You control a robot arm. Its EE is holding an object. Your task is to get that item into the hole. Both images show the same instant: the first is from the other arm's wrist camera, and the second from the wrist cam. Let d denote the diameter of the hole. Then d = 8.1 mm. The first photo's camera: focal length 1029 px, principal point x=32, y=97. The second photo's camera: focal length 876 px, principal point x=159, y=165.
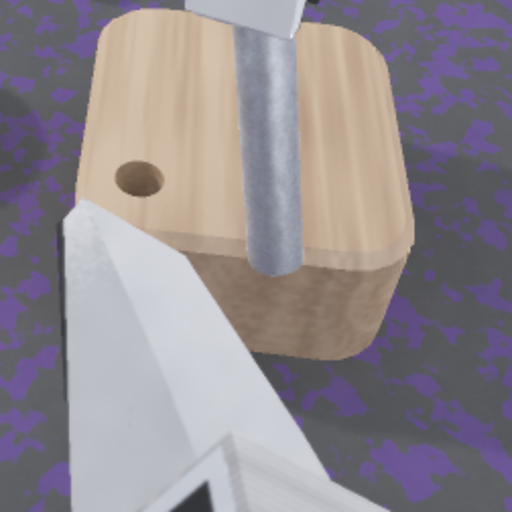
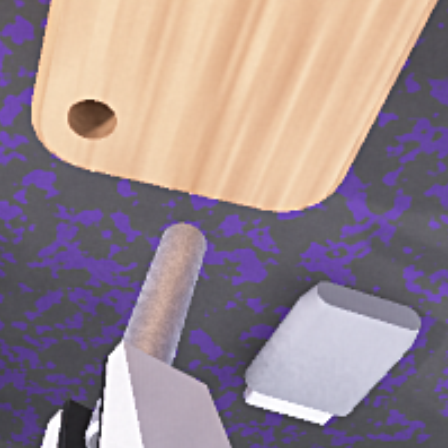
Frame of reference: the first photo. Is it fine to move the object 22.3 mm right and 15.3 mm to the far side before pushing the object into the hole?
No. That move goes the wrong way. Swing the object's back end 12° right and 11° to the near side, pivoting on its leading end. Move the object 22.3 mm left and 15.3 mm to the far side. Then slide it straight in.

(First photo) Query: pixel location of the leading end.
x=275, y=262

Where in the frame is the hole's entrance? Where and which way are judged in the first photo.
x=139, y=178

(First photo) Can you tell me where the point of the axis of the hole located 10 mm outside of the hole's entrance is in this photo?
x=144, y=134

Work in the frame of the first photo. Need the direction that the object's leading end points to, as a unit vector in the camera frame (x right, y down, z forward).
[0.15, 0.87, 0.47]

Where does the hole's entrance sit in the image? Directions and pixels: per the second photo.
x=91, y=119

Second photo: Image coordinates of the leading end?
x=184, y=240

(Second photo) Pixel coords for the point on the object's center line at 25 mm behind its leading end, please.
x=155, y=327

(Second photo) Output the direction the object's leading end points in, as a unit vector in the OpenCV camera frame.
[0.20, -0.43, 0.88]

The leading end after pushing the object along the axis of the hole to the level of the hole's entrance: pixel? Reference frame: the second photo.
x=185, y=223

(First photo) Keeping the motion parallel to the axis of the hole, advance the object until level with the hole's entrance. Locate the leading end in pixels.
x=270, y=280

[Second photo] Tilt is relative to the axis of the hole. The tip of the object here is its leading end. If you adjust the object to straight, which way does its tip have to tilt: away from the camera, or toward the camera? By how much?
Toward the camera, 14 degrees
